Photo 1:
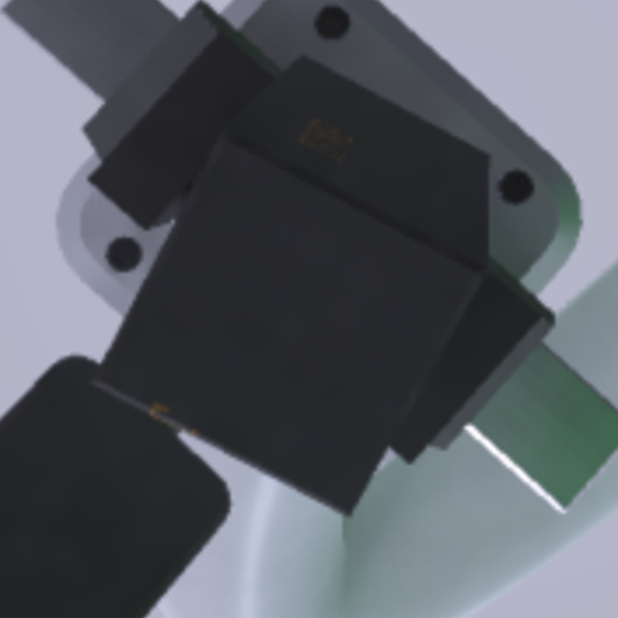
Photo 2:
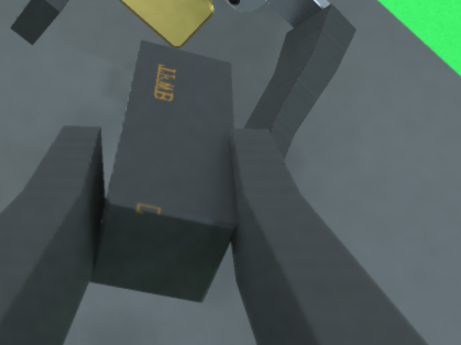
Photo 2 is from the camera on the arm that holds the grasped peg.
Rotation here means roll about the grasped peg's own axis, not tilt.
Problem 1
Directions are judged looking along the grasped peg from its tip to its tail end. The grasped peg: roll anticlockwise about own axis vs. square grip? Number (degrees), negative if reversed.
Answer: +13

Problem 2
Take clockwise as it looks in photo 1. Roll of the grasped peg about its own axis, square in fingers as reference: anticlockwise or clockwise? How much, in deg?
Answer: 13° anticlockwise
